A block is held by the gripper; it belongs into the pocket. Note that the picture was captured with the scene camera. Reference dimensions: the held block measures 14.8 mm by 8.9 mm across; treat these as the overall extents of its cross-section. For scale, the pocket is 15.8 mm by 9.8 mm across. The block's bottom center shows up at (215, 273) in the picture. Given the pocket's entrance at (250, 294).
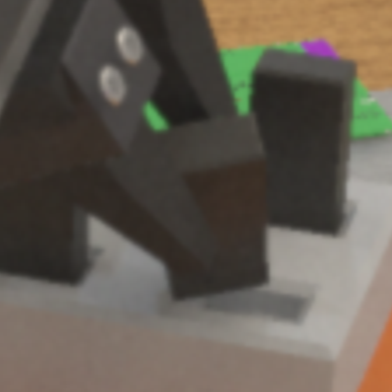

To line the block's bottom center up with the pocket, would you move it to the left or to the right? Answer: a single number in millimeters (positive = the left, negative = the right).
-5
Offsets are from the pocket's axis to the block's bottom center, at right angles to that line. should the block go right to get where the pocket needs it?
yes
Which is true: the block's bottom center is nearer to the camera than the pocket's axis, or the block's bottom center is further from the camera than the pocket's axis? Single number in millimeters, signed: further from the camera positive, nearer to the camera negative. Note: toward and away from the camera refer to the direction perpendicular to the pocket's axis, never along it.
1
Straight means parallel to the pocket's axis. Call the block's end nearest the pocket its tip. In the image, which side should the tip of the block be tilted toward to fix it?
Left
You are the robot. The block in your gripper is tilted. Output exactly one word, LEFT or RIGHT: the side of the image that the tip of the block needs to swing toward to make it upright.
LEFT
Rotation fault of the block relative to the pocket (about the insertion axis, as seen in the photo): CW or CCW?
CCW
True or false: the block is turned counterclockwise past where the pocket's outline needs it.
True
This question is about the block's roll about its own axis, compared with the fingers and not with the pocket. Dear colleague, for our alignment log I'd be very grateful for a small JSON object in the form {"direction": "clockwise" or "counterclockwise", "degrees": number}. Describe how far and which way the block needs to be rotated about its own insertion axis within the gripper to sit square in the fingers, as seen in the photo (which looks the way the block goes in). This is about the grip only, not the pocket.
{"direction": "clockwise", "degrees": 26}
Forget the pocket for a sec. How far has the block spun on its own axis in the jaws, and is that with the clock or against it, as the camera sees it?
26 degrees against the clock
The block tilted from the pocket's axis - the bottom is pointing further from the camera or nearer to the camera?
Further
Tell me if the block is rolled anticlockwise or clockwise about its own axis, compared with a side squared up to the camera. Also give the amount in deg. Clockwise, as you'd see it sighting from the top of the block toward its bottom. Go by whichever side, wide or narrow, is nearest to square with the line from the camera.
Anticlockwise, 9°
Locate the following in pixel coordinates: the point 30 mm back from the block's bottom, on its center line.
(208, 148)
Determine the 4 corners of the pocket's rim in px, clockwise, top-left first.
(208, 271), (308, 288), (293, 319), (191, 301)
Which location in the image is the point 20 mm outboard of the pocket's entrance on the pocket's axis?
(258, 177)
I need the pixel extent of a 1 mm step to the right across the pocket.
6.6
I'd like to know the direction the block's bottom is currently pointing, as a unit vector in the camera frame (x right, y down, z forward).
[0.09, 0.55, 0.83]
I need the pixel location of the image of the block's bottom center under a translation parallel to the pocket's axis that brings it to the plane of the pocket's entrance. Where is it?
(214, 288)
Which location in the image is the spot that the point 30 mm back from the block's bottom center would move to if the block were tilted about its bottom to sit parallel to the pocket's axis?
(225, 95)
